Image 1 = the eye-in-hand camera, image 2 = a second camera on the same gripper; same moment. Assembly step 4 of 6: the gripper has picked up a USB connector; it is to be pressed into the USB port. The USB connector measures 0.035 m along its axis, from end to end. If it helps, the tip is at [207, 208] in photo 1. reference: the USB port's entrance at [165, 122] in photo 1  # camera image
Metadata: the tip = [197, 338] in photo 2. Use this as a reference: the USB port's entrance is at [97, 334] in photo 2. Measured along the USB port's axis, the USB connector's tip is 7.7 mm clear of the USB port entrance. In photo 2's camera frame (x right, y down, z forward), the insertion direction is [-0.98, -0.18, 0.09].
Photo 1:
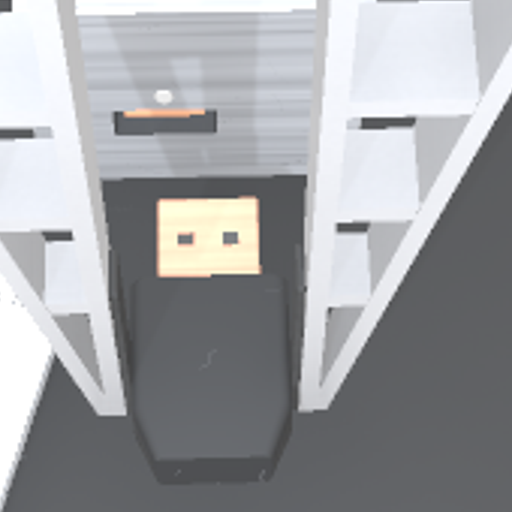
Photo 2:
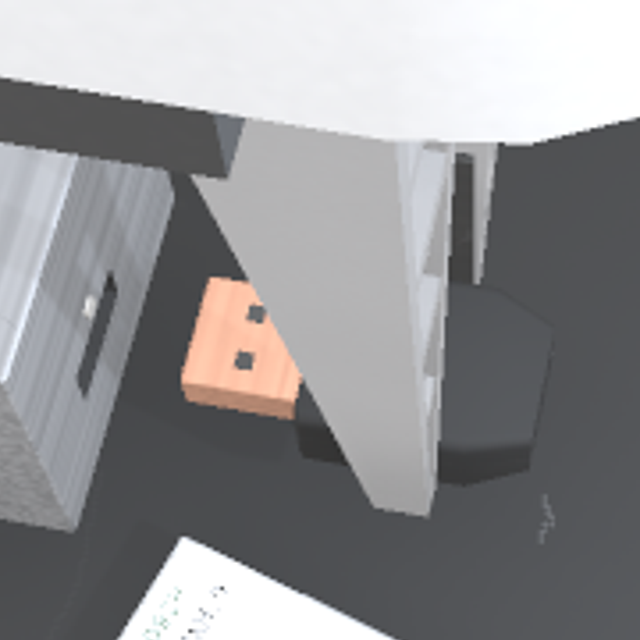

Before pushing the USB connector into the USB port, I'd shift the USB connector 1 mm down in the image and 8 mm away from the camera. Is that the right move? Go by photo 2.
Not yet. That move goes the wrong way. Shift the USB connector 1 mm down in the image and 8 mm toward the camera. Then slide it straight in.
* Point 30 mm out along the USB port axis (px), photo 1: [168, 345]
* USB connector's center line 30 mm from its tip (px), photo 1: [212, 432]
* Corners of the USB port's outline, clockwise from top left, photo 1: [112, 111], [216, 109], [217, 133], [114, 135]
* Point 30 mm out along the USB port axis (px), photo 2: [404, 388]
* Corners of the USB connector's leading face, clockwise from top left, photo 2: [208, 274], [214, 297], [185, 401], [179, 381]
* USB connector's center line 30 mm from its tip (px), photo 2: [494, 389]
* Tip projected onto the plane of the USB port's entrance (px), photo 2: [122, 325]
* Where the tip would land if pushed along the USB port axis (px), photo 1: [206, 154]
